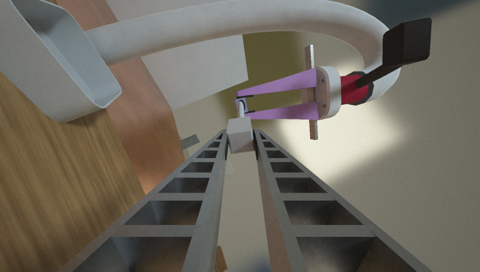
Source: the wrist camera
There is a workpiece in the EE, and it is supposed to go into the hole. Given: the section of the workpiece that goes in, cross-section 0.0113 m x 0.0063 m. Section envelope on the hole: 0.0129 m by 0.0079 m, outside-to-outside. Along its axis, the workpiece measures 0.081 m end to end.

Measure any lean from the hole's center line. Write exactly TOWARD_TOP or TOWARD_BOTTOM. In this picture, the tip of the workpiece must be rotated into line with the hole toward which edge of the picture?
TOWARD_BOTTOM
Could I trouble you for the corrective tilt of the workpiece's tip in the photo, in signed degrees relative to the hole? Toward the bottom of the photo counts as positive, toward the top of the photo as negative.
+15°
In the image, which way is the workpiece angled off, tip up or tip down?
Tip up
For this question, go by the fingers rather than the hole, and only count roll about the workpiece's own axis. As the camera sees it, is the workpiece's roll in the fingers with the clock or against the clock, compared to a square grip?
against the clock
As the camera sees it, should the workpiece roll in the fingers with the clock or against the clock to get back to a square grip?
with the clock
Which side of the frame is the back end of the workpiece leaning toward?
Left
